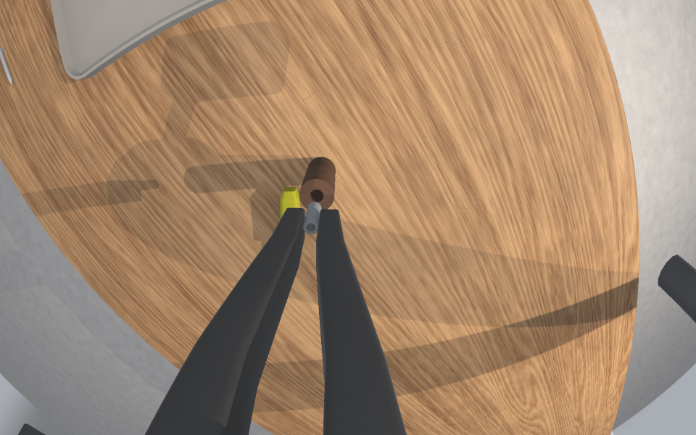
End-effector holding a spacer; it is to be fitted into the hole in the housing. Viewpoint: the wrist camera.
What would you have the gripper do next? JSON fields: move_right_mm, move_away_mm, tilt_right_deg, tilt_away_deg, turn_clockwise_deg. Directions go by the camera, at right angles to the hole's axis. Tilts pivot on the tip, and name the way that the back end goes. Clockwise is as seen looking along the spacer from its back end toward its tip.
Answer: {"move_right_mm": 0.0, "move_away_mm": 0.1, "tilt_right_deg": 0, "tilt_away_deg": 0, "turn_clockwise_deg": 0}
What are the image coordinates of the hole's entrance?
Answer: [316, 195]
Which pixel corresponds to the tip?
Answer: [314, 208]
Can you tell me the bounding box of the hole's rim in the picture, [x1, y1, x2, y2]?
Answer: [309, 189, 323, 202]
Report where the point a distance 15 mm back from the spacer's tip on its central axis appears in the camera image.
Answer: [311, 222]
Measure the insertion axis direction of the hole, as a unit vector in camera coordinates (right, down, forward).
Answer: [-0.03, -0.43, 0.90]
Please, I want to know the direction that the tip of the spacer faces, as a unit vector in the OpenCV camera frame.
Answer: [-0.03, -0.43, 0.90]
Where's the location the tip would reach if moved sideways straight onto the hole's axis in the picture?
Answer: [314, 208]
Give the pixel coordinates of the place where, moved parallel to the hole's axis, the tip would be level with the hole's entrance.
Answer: [316, 195]
